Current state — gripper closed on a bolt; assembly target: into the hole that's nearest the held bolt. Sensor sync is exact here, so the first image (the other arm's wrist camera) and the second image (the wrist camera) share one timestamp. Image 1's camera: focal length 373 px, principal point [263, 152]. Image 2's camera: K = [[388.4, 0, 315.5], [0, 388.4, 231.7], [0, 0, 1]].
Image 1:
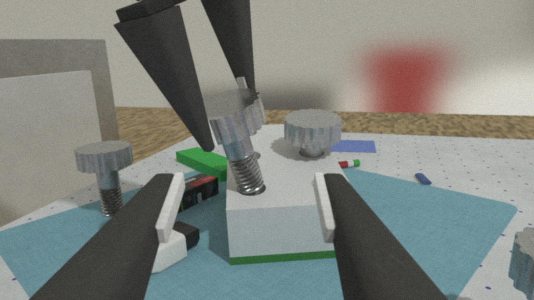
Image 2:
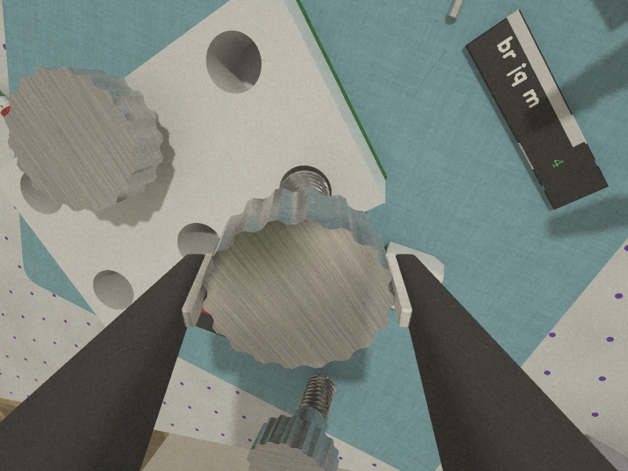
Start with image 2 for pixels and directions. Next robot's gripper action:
Tilt the bolt's tail end 9° to the left and 11° toward the top of the picture, pivoting on its leading end. Then slide it straight in.
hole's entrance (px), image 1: [251, 188]
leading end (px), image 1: [251, 185]
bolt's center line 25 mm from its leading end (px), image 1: [241, 156]
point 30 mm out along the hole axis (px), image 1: [249, 150]
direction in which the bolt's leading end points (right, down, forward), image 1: [0.26, 0.84, 0.47]
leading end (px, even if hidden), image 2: [304, 193]
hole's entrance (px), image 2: [305, 192]
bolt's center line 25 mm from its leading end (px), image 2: [303, 224]
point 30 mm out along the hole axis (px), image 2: [287, 214]
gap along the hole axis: 2.4 mm
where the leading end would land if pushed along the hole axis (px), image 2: [306, 191]
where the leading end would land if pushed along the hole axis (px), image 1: [251, 188]
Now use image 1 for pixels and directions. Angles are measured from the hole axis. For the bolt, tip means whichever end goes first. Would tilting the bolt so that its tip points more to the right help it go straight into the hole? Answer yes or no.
no
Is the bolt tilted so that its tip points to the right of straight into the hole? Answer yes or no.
yes
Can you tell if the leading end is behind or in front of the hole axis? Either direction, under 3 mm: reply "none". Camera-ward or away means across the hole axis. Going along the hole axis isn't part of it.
none
